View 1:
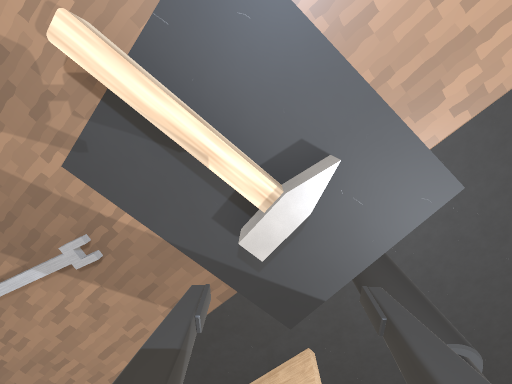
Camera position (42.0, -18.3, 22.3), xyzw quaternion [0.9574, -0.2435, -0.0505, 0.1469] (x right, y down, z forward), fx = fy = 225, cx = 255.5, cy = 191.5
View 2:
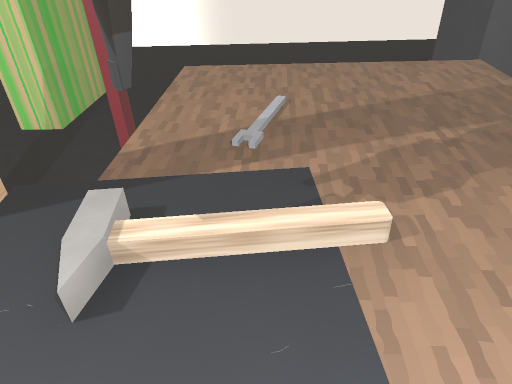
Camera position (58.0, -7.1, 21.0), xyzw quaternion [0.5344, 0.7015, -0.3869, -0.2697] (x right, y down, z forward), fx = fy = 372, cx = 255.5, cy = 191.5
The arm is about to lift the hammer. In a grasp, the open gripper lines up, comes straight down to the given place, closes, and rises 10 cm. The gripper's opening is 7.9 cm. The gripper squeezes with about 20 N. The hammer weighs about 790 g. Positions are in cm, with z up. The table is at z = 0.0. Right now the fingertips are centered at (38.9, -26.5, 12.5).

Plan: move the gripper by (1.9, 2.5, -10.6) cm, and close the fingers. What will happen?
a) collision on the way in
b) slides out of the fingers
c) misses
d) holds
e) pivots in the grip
a

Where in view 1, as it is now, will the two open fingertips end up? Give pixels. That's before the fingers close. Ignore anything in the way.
(238, 182) and (323, 182)

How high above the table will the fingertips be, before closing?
1.9 cm

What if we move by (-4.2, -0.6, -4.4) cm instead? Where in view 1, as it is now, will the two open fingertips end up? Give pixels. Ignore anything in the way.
(180, 276) and (284, 277)

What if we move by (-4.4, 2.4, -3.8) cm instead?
(150, 251) and (263, 252)

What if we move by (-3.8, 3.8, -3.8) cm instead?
(146, 231) and (262, 232)

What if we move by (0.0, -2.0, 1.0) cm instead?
(226, 333) and (382, 335)
